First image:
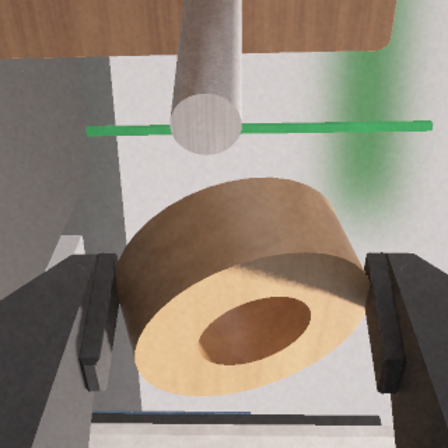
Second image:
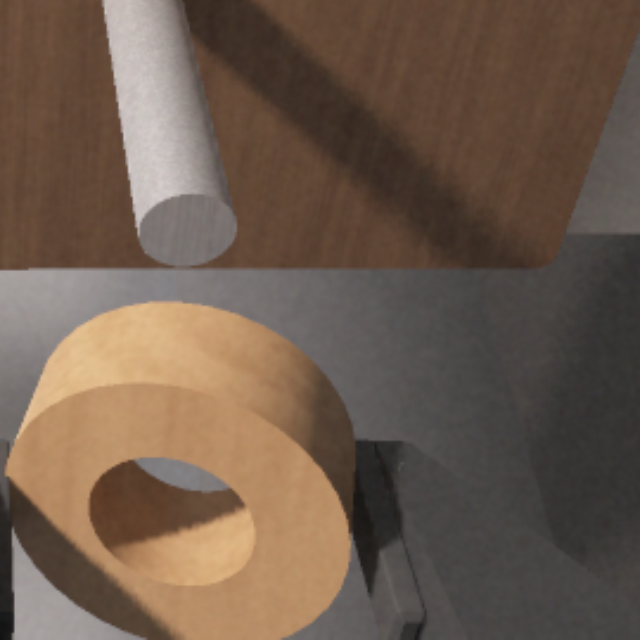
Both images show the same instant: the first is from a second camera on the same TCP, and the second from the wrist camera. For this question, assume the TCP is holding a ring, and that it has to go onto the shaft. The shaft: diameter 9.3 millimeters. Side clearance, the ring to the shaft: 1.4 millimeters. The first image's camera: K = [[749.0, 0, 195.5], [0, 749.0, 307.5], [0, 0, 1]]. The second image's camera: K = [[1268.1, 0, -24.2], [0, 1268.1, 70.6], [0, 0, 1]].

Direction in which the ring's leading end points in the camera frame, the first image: [-0.26, -0.80, 0.54]
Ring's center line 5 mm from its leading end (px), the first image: [240, 295]
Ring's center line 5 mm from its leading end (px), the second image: [180, 476]

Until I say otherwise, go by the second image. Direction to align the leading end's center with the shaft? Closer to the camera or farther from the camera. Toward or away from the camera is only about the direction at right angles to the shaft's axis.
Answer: Farther

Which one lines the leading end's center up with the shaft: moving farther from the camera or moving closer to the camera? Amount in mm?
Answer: 1.6 mm farther
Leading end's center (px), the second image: [190, 431]
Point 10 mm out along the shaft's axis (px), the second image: [202, 309]
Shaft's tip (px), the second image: [187, 230]
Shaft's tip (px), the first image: [205, 125]

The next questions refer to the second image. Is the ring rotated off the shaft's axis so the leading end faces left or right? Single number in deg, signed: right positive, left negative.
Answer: 15
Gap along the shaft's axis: 24.0 mm
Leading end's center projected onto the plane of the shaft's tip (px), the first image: [229, 131]
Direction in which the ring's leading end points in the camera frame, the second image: [0.30, -0.43, 0.85]
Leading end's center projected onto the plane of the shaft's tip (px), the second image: [155, 223]
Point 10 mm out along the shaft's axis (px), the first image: [203, 172]
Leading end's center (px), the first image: [227, 259]

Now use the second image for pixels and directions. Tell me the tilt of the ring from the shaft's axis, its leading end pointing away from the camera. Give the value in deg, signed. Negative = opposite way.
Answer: 13
